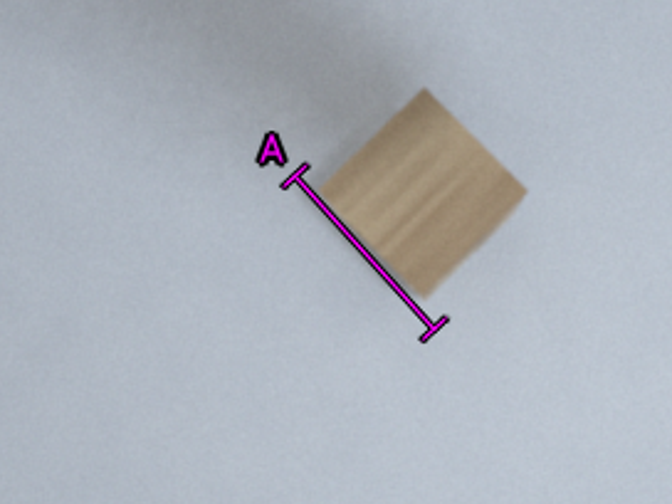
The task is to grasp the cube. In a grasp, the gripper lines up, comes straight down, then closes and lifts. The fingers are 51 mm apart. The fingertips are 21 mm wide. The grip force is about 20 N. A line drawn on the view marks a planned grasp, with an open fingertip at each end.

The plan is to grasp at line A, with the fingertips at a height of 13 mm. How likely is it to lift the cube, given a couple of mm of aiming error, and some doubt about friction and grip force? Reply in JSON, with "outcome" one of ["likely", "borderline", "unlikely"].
{"outcome": "likely"}
